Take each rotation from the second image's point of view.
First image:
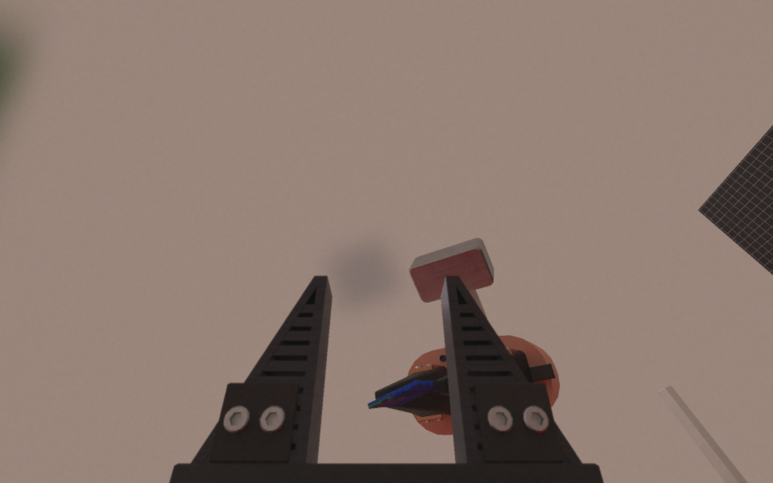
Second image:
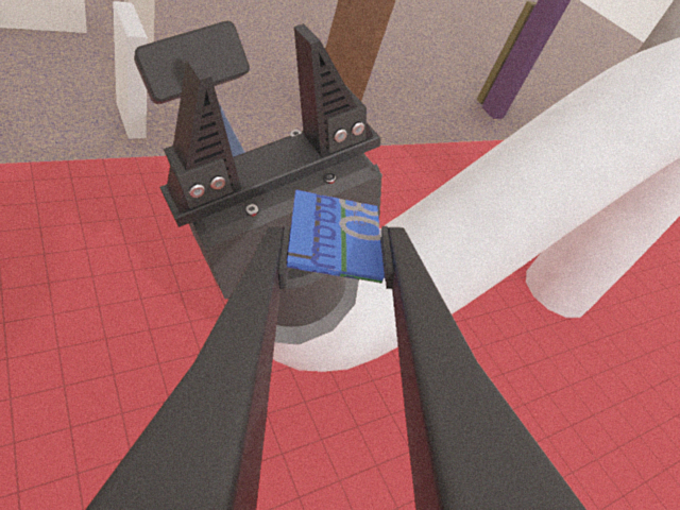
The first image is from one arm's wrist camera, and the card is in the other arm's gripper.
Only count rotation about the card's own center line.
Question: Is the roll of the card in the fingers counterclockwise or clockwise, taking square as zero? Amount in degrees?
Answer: 13° clockwise
